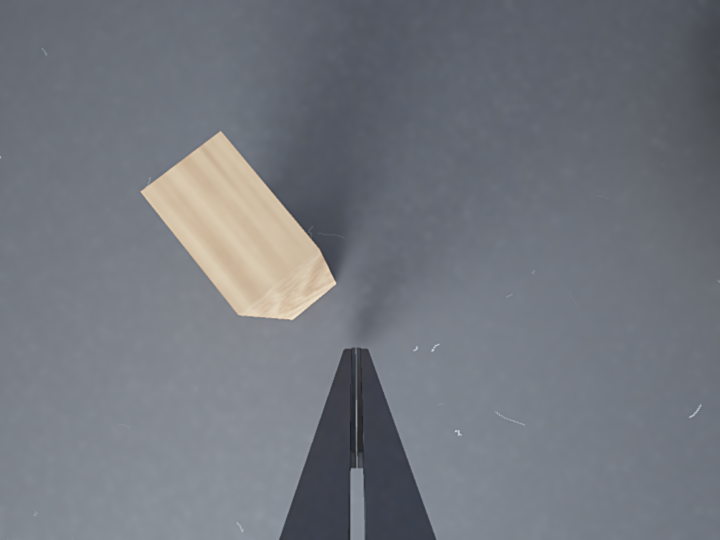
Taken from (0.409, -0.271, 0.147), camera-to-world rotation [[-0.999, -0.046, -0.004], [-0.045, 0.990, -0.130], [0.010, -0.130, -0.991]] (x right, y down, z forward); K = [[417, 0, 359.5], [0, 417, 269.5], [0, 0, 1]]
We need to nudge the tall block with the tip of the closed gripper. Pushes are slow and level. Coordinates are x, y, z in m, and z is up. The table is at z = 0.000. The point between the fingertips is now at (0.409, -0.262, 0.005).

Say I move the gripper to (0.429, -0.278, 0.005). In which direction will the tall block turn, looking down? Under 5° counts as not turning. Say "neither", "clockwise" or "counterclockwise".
clockwise

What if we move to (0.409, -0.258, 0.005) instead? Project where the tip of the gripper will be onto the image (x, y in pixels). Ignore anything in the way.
(355, 364)

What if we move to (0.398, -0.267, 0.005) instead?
(387, 338)

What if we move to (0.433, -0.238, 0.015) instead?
(272, 432)
